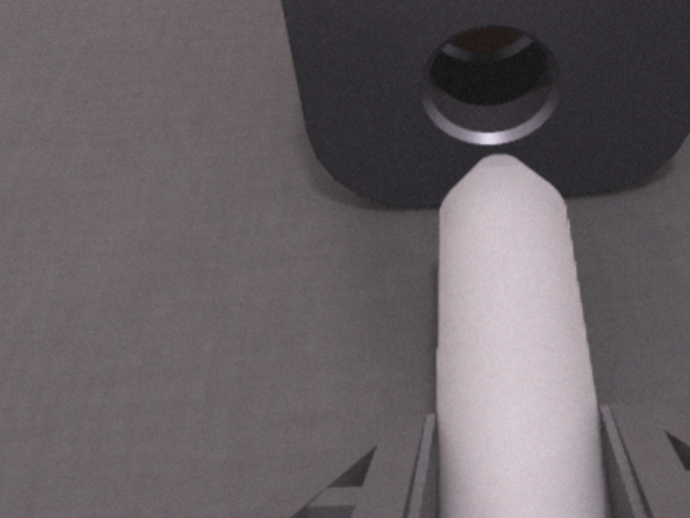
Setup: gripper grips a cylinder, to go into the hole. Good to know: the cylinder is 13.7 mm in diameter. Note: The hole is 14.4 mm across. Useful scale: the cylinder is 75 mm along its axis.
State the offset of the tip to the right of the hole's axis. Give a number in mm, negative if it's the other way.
0

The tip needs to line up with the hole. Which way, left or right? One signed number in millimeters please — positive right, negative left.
0

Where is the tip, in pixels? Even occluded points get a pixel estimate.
(499, 176)

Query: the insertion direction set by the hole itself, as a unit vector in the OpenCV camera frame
[0.02, -0.58, 0.81]

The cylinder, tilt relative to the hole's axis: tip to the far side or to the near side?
far side

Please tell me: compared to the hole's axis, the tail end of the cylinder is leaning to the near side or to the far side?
near side

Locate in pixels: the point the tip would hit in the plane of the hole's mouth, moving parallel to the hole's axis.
(494, 129)

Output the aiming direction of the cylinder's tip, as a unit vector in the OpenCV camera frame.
[0.03, -0.55, 0.83]

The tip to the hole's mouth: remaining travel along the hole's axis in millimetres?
9 mm

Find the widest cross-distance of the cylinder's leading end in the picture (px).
55 px

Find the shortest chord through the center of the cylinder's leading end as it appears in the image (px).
44 px

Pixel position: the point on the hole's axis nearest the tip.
(494, 133)

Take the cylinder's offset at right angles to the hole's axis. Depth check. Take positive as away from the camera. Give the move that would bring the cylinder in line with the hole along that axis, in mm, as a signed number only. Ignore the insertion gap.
-6

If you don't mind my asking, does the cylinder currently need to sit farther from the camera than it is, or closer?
closer

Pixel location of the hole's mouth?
(490, 86)

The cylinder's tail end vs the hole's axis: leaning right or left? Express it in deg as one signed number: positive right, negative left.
-1
